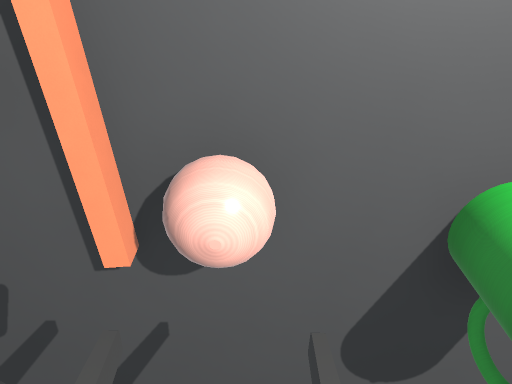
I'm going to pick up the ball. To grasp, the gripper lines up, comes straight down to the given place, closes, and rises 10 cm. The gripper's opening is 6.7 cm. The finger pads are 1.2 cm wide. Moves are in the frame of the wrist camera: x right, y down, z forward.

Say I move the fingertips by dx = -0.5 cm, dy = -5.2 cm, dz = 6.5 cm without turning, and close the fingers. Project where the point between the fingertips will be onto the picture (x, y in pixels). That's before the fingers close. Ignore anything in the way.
(218, 193)

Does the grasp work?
Yes

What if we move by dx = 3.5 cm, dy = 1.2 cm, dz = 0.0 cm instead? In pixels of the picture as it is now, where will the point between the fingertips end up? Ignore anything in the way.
(313, 375)
